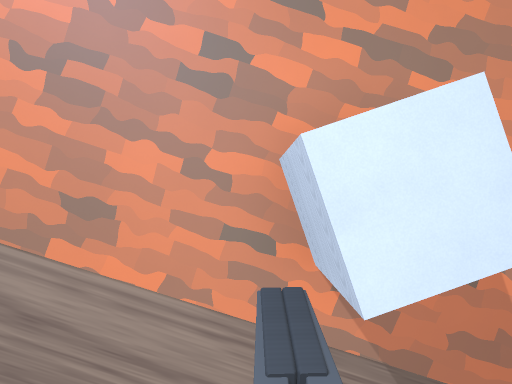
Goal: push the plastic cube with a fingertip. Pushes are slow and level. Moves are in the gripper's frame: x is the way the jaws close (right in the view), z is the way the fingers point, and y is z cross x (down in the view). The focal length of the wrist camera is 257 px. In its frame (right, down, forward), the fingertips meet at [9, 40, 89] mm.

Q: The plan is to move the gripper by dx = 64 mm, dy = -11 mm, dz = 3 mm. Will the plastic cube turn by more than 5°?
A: Yes

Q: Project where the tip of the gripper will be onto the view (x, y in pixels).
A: [462, 273]

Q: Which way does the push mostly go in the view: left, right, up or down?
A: right
